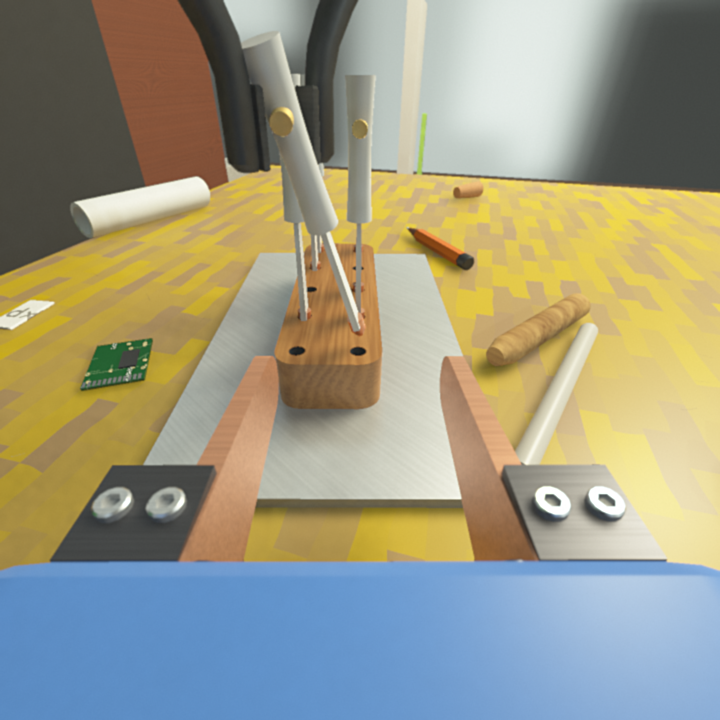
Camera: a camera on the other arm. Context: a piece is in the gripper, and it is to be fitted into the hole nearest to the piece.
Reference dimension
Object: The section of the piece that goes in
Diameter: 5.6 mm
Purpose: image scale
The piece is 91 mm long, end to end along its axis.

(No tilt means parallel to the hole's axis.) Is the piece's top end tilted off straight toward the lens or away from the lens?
Toward the lens, 15 degrees.
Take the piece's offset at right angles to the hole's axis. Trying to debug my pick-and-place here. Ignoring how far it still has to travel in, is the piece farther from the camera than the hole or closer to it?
Farther
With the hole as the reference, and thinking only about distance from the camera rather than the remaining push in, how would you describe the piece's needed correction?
Closer to the camera
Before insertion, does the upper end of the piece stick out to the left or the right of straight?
left
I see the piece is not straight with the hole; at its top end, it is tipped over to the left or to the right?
It is tipped to the left.
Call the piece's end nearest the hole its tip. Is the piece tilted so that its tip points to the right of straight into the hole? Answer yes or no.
yes
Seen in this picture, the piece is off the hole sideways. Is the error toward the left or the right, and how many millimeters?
Toward the right, 0.7 mm
